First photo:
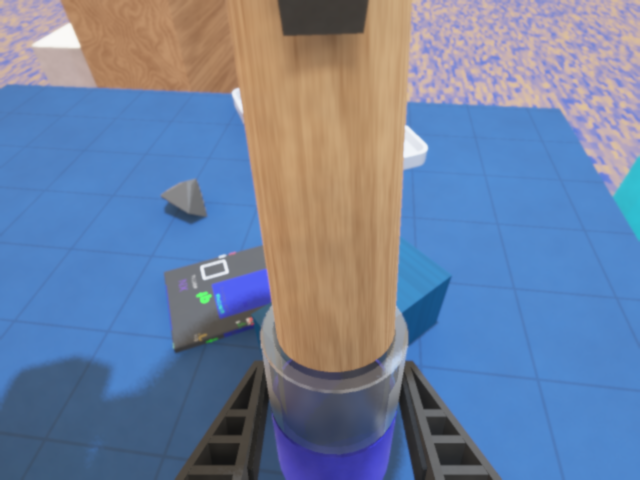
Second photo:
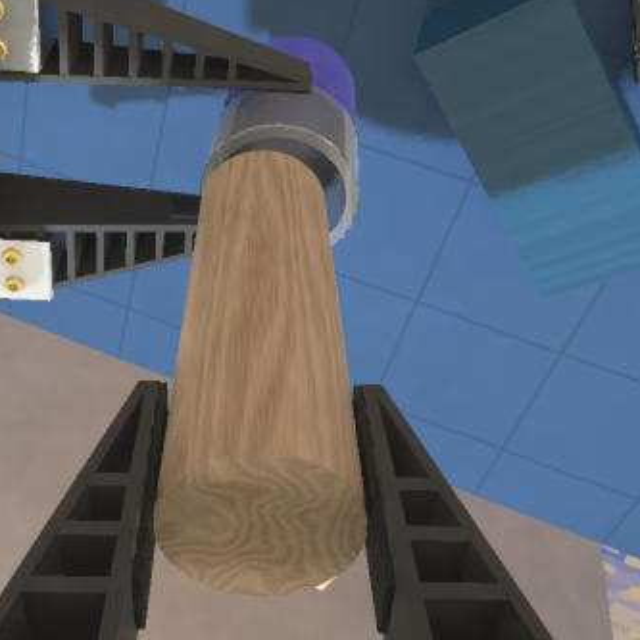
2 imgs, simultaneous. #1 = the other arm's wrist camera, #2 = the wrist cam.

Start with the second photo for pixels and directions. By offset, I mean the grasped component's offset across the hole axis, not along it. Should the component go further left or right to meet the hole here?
right
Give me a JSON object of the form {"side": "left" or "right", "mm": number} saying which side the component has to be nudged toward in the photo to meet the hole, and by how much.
{"side": "right", "mm": 3}
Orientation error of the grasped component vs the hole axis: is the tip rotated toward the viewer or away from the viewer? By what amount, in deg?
2° away
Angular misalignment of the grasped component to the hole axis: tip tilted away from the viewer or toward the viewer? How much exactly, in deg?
2° away
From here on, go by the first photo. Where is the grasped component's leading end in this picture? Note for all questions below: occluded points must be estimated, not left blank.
(335, 325)
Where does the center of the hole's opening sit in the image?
(333, 327)
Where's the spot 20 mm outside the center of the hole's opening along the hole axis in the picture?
(334, 256)
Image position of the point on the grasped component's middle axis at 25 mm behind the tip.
(330, 222)
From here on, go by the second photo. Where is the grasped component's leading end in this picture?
(263, 205)
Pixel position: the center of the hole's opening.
(278, 197)
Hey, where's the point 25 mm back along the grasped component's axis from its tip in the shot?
(262, 278)
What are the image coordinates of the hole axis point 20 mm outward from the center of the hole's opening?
(271, 253)
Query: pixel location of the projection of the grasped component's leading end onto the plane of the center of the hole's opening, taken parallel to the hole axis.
(264, 196)
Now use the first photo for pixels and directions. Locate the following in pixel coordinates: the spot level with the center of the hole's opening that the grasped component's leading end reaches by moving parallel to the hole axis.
(335, 337)
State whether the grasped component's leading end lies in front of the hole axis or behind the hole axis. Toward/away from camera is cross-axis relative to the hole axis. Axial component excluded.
in front
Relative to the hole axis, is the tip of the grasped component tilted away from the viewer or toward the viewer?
toward
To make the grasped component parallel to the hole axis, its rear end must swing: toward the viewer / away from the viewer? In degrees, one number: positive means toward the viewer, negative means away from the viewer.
4
